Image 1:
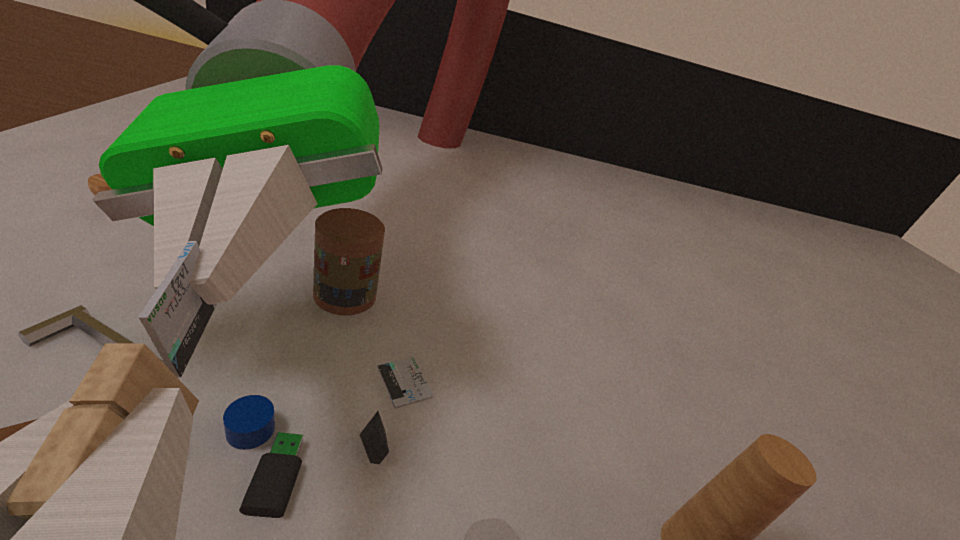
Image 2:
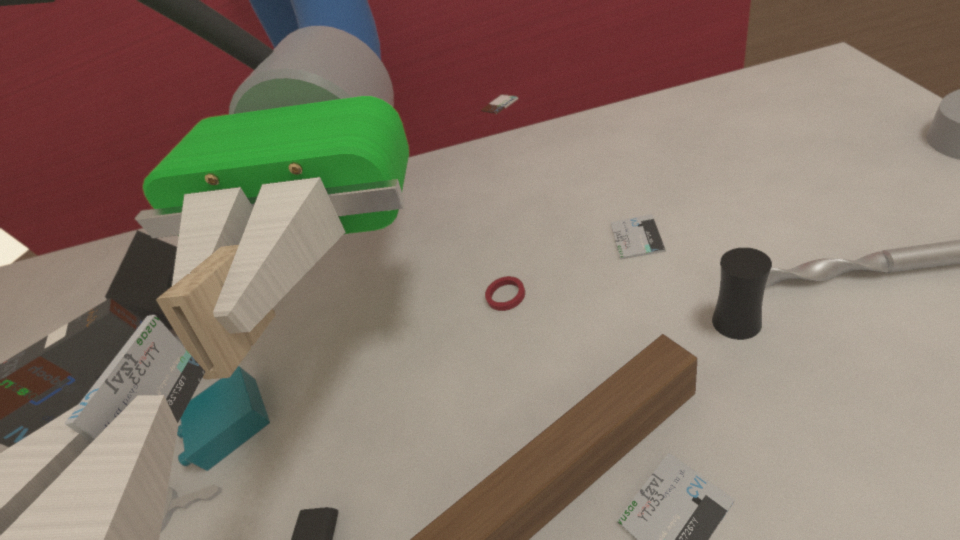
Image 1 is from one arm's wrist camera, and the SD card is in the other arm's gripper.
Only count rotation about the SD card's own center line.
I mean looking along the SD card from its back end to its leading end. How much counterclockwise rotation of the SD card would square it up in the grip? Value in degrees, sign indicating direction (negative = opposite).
-13
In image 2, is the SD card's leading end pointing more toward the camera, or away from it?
away
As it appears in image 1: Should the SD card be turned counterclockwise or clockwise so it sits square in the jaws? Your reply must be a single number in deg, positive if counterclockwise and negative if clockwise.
13
